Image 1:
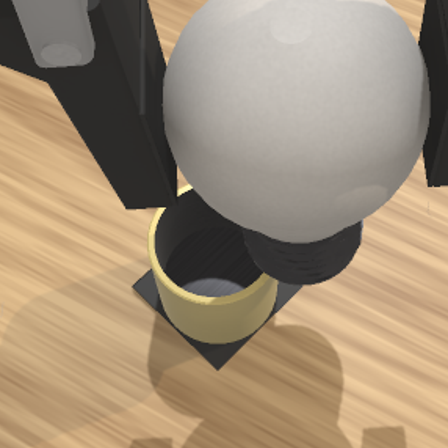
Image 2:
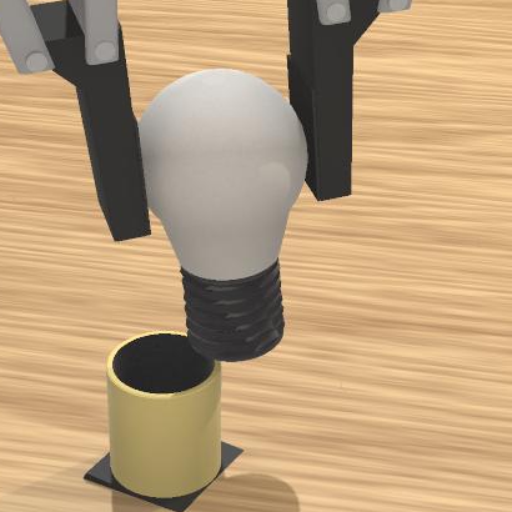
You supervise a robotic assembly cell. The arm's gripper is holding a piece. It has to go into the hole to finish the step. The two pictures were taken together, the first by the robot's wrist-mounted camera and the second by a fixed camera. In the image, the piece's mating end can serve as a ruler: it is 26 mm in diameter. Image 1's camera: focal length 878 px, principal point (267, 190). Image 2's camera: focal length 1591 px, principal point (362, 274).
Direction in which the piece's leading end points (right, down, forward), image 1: [0.06, 0.42, 0.90]
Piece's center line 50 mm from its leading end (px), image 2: (221, 169)
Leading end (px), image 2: (236, 335)
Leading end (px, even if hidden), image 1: (302, 231)
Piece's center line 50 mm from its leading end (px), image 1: (296, 115)
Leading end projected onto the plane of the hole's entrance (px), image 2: (236, 355)
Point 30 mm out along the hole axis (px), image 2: (161, 266)
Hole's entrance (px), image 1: (214, 239)
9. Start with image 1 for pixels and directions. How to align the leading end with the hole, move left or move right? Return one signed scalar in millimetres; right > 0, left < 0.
-19.2
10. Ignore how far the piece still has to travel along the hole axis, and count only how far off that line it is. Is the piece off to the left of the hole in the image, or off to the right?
It's off to the right.
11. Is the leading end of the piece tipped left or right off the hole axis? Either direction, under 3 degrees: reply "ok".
Right
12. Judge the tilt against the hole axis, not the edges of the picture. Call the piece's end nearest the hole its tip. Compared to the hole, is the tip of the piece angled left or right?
Right.
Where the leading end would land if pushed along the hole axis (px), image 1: (300, 242)
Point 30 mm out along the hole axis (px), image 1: (209, 182)
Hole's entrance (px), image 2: (163, 362)
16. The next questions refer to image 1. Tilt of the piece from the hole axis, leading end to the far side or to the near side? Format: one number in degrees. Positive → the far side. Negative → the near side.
-0.7
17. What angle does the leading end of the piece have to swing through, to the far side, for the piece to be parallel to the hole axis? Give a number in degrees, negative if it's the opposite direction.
+0.7
